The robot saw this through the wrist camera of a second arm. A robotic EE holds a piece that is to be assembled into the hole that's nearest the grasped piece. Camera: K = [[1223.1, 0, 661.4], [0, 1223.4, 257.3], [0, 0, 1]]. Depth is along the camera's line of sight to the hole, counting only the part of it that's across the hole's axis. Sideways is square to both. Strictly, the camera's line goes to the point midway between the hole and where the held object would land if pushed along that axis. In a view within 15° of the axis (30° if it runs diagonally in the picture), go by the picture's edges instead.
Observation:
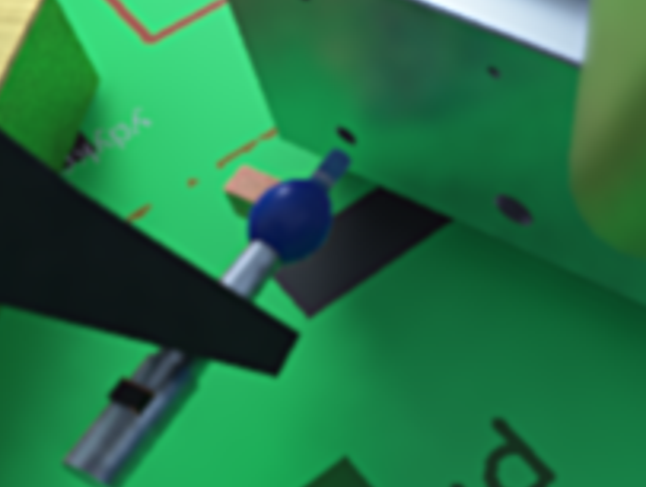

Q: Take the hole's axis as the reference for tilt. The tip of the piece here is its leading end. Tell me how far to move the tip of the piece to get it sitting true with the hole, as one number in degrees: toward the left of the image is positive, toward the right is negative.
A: -2.0°

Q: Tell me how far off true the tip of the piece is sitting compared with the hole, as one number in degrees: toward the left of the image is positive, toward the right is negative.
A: 2.0°

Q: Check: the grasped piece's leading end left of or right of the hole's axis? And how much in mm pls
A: 1.5 mm right

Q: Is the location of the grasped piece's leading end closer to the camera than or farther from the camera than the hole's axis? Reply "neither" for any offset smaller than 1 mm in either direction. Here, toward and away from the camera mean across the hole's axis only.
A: Closer

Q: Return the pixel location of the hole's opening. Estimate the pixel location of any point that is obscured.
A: (346, 135)

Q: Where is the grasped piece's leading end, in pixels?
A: (341, 156)

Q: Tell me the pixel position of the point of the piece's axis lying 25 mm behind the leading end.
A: (244, 280)

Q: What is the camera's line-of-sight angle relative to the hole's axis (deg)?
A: 64.2

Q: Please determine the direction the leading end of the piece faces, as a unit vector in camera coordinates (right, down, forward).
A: [0.42, -0.75, 0.51]

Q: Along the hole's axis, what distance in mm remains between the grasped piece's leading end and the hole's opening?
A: 4.2 mm

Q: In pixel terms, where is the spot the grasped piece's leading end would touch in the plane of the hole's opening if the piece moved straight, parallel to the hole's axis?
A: (357, 137)

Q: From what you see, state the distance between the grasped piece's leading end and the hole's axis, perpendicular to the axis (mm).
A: 2.6
